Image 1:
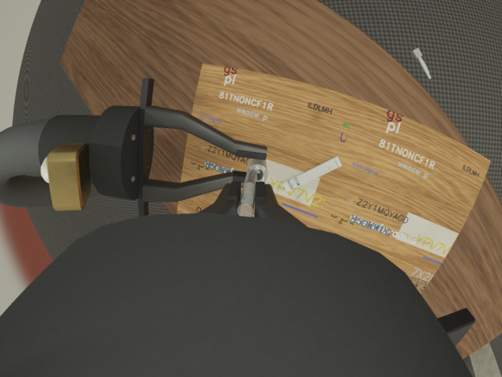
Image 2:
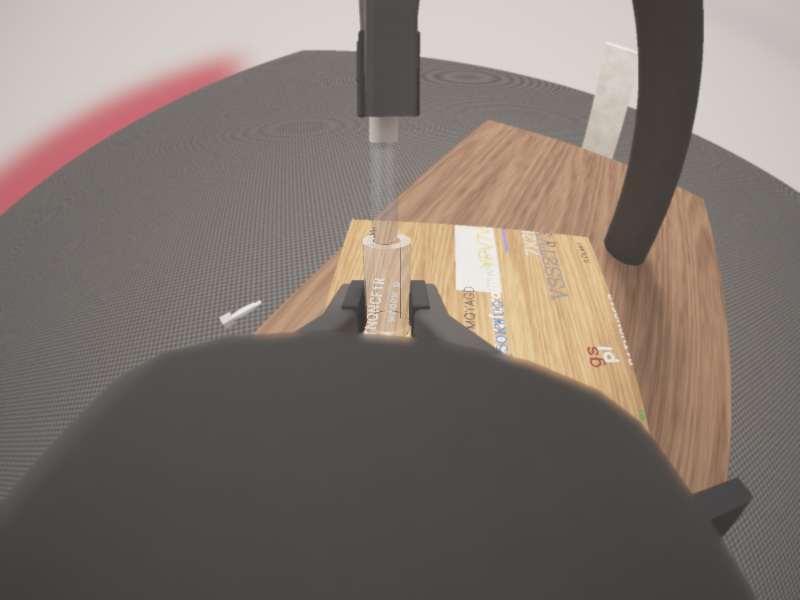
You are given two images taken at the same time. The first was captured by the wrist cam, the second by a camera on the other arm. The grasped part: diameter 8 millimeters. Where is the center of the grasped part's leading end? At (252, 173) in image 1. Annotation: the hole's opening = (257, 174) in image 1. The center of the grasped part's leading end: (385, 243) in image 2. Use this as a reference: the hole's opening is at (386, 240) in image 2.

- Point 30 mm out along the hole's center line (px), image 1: (257, 188)
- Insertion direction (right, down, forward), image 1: [0.02, -0.34, 0.94]
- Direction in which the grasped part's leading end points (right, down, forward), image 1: [0.05, -0.33, 0.94]
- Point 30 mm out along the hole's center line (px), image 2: (385, 149)
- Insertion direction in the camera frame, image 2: [0.00, 0.88, 0.47]
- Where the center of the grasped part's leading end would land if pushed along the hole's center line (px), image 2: (385, 244)
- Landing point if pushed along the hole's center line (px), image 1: (252, 173)

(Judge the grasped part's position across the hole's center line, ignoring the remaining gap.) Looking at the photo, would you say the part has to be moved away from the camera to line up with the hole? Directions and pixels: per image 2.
Yes

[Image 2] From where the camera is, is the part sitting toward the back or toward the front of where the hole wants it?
front

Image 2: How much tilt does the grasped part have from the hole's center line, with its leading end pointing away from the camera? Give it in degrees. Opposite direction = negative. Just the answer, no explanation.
1.7

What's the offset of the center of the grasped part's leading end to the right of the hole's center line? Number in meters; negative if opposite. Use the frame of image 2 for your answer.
-0.0005
